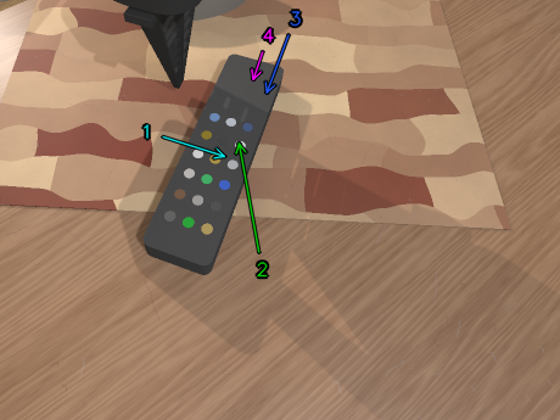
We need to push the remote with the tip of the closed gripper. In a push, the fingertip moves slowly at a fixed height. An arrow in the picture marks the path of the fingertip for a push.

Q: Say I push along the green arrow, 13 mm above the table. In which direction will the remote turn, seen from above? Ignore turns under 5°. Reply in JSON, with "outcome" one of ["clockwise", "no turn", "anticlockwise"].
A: {"outcome": "no turn"}
